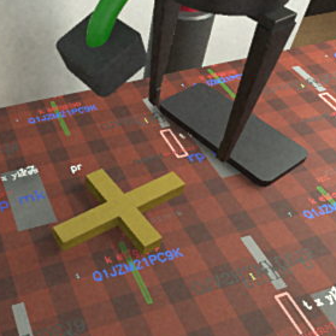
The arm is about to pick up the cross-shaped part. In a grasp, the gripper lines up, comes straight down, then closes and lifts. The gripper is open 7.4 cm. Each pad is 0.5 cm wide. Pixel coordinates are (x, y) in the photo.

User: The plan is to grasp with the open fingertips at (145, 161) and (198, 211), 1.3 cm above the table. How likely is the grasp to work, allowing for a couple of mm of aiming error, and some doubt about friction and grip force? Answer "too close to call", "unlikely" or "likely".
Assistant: too close to call
